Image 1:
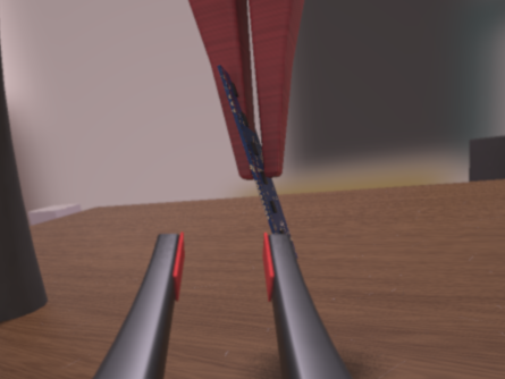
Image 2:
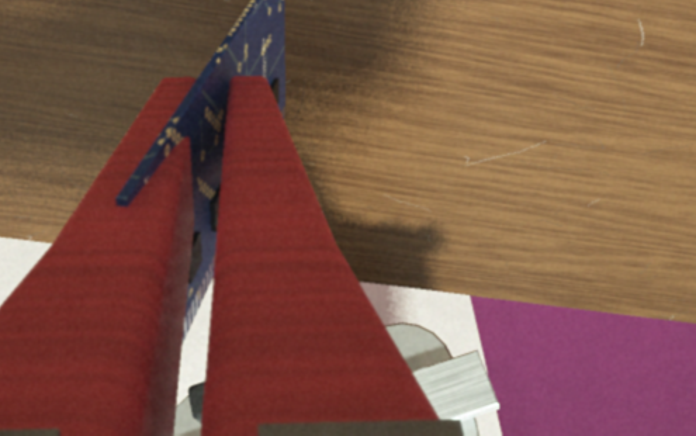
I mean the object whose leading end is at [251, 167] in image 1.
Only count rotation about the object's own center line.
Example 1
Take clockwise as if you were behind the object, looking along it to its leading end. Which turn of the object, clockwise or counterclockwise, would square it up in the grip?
counterclockwise
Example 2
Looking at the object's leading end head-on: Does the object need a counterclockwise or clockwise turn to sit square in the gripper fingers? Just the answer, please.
clockwise
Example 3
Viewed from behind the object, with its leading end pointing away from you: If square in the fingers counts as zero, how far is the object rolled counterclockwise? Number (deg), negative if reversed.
-14
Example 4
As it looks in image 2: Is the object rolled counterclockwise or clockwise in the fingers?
clockwise
